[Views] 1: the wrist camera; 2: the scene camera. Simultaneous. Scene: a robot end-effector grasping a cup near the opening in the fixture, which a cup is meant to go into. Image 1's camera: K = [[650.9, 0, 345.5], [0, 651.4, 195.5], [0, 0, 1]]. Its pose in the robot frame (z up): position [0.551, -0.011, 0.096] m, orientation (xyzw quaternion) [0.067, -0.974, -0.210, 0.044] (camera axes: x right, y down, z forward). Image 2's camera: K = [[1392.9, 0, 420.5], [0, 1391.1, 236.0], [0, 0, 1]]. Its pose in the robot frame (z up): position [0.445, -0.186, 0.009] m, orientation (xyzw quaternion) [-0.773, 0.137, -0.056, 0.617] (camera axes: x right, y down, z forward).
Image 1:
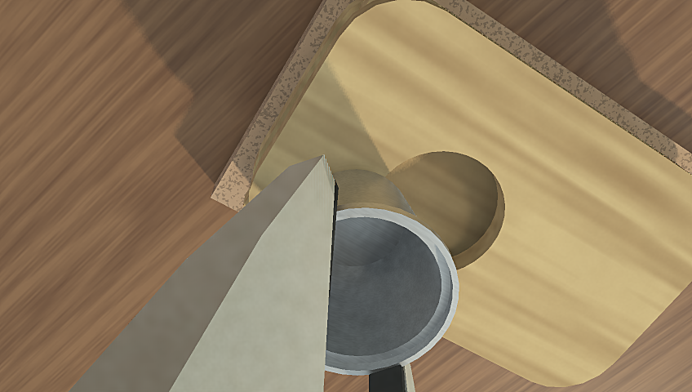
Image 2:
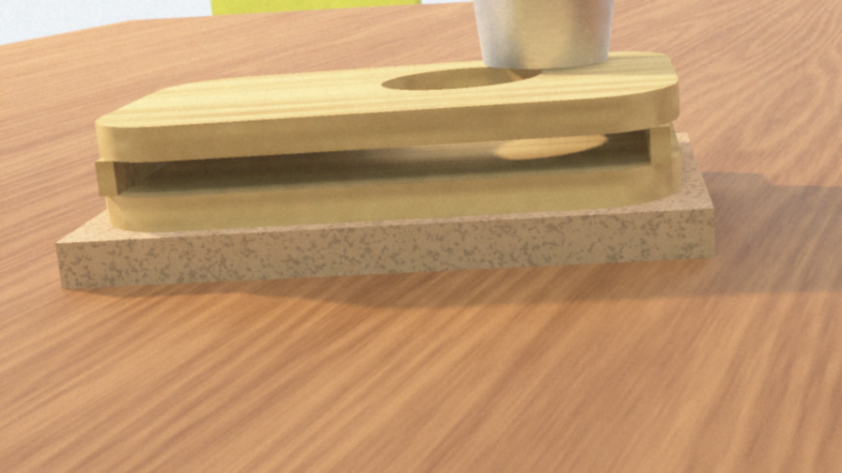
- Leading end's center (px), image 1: [354, 220]
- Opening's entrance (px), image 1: [437, 215]
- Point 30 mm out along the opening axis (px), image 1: [471, 298]
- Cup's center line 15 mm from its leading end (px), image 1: [357, 256]
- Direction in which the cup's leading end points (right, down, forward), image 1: [-0.03, -0.40, 0.91]
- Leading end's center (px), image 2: [545, 60]
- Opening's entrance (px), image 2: [461, 77]
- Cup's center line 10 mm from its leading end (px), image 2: [543, 4]
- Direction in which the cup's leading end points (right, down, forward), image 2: [0.05, 0.97, 0.24]
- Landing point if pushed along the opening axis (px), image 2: [545, 65]
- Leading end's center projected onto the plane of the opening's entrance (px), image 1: [354, 218]
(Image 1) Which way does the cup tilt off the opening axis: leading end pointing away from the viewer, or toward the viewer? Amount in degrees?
Away, 1.3°
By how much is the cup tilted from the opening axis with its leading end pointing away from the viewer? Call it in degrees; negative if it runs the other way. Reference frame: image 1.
1.3
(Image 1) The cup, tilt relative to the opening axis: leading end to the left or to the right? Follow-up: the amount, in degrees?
Right, 1.3°
